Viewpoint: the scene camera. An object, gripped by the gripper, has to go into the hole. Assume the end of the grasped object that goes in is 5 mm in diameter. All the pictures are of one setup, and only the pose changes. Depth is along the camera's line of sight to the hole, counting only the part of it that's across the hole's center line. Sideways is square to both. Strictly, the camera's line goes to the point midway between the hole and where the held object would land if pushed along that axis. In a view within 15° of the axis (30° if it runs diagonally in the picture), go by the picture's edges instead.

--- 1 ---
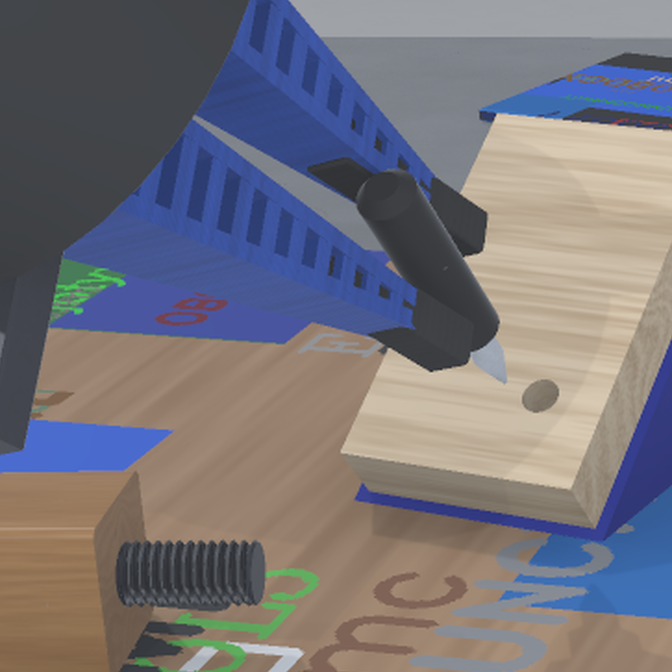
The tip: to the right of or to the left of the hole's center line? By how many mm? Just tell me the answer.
left, 3.7 mm

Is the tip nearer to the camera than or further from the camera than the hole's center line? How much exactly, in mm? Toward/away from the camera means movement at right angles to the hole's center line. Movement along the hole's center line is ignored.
nearer, 2.1 mm

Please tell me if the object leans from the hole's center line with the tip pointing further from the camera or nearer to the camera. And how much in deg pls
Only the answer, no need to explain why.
0.0°

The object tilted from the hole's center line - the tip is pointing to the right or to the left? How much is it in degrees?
0.0°
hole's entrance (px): [540, 395]
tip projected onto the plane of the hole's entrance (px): [526, 415]

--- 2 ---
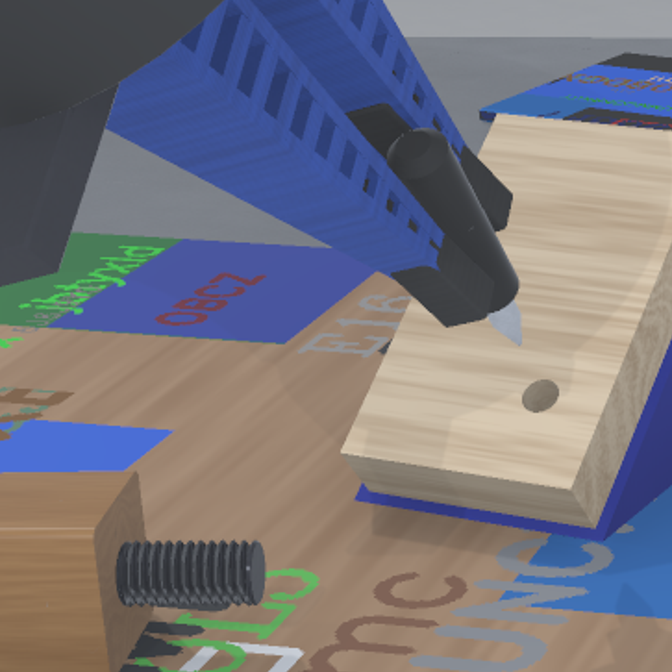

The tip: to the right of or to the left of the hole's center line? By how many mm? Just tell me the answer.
right, 1.6 mm

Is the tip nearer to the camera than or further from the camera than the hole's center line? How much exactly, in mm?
further, 2.0 mm

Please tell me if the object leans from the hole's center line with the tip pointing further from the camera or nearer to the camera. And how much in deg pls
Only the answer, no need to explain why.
further, 1.7°

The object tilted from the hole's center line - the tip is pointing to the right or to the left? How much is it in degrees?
left, 2.0°
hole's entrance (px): [540, 395]
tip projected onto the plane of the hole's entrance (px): [543, 383]

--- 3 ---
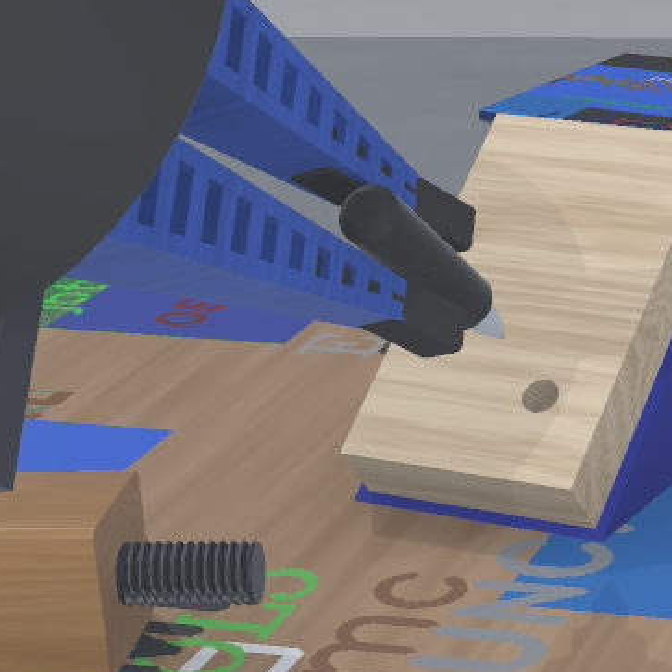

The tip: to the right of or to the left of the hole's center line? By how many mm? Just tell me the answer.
left, 0.1 mm

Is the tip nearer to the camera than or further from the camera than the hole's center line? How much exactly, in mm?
further, 4.7 mm

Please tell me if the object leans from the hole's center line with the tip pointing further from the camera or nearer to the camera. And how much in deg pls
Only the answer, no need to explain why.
further, 10.3°

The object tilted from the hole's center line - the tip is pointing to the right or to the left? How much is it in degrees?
right, 8.3°
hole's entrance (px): [540, 395]
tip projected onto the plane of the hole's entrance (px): [528, 377]

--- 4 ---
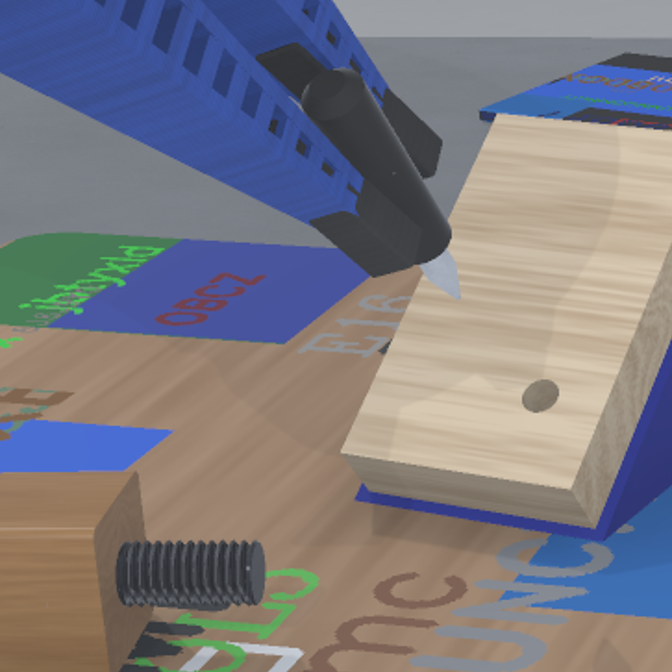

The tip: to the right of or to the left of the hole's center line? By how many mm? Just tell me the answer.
left, 2.9 mm

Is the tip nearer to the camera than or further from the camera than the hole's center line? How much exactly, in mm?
further, 2.1 mm

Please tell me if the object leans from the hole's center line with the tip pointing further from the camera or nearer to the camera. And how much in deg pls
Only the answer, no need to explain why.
further, 0.3°

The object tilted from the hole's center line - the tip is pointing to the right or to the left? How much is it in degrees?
left, 0.4°
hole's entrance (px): [540, 395]
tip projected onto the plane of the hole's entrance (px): [520, 396]

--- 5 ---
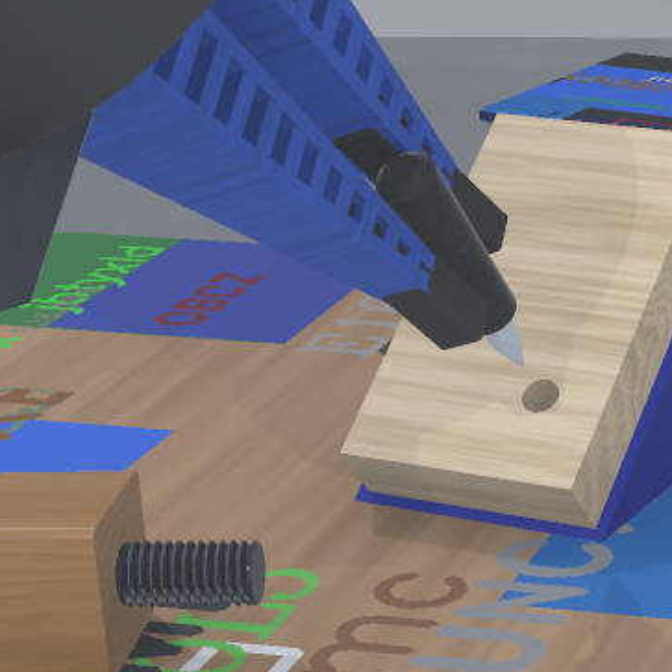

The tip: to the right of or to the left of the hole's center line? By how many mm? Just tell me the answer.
0.0 mm

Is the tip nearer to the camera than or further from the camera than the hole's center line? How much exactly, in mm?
0.0 mm

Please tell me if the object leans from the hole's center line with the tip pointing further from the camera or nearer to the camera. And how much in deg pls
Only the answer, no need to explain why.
0.0°

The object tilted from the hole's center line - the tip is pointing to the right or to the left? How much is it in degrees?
0.0°
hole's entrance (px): [540, 395]
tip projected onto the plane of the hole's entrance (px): [540, 395]

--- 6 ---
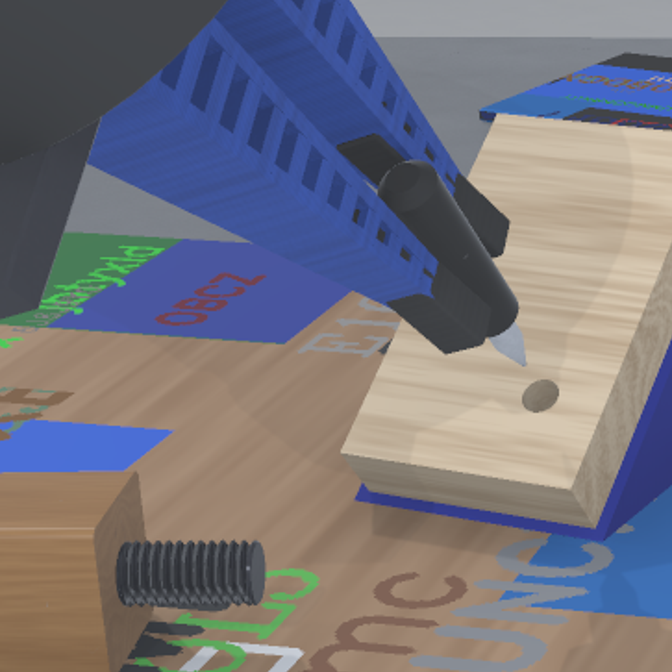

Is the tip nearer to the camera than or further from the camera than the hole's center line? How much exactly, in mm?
further, 2.3 mm

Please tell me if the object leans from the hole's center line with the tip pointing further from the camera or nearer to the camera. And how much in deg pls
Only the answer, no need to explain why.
further, 1.2°

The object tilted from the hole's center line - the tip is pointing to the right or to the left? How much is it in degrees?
right, 1.0°
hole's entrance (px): [540, 395]
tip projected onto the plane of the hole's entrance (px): [537, 385]

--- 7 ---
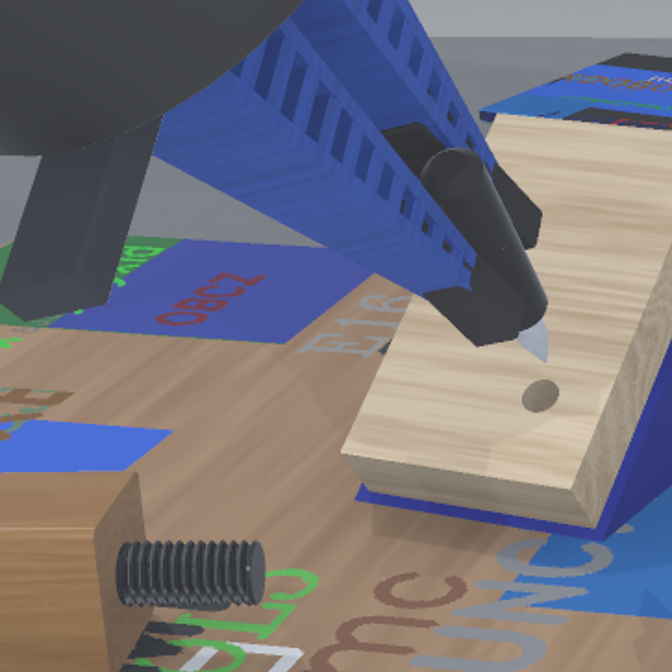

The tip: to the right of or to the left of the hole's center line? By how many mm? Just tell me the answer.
right, 3.6 mm

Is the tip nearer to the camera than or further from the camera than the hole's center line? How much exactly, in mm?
nearer, 3.6 mm

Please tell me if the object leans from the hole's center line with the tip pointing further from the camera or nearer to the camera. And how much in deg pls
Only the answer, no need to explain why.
further, 3.0°

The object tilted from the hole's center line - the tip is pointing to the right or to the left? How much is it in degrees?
left, 2.7°
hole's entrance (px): [540, 395]
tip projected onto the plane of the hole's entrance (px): [568, 398]

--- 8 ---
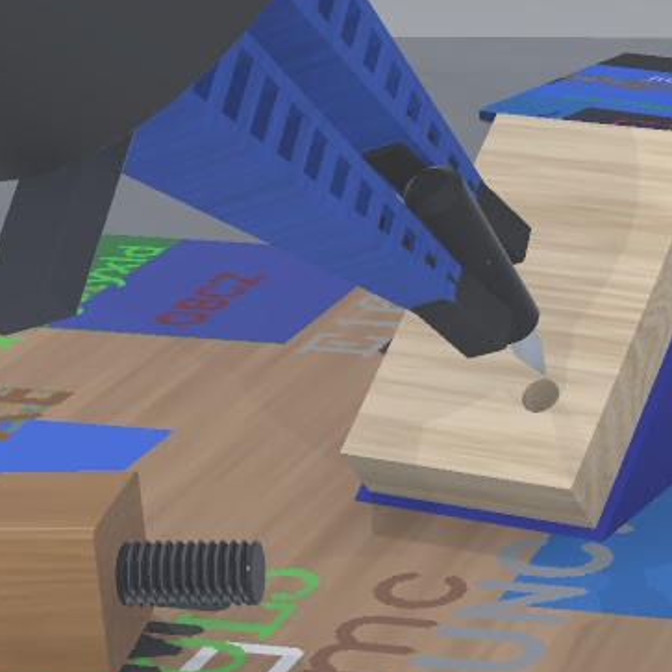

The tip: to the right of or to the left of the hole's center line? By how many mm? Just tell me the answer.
right, 2.4 mm

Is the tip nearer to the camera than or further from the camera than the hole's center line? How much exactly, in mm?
further, 3.8 mm

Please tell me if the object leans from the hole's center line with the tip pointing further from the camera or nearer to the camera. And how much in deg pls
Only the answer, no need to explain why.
0.0°

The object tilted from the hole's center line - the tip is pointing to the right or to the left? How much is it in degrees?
0.0°
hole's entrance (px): [540, 395]
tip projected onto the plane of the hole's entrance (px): [543, 373]
